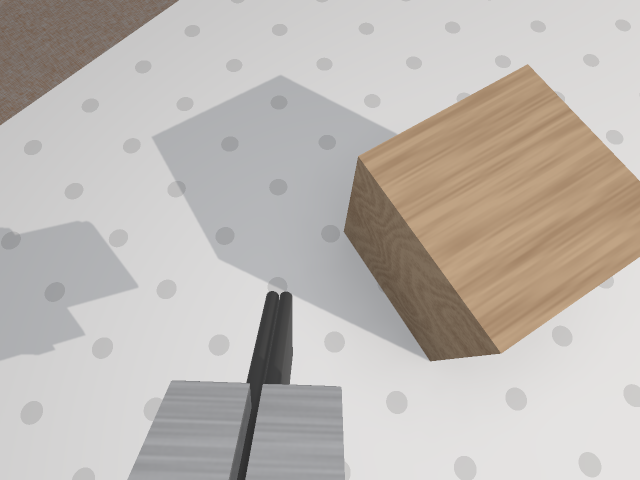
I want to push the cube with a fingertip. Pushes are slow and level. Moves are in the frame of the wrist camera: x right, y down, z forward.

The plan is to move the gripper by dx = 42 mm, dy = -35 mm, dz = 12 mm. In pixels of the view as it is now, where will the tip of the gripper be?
[425, 199]

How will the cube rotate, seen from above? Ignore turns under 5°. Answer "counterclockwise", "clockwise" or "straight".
clockwise

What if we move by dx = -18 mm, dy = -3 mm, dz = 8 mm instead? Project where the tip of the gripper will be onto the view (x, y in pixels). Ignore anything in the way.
[220, 311]

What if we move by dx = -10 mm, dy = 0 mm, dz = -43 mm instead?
[187, 388]

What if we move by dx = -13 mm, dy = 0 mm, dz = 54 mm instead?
[261, 297]

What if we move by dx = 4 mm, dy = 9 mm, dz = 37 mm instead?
[300, 329]

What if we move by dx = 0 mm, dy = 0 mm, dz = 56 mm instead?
[294, 296]

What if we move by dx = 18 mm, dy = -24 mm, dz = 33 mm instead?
[342, 238]

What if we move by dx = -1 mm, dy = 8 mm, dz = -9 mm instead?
[270, 370]

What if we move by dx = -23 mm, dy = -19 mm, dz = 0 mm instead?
[193, 256]
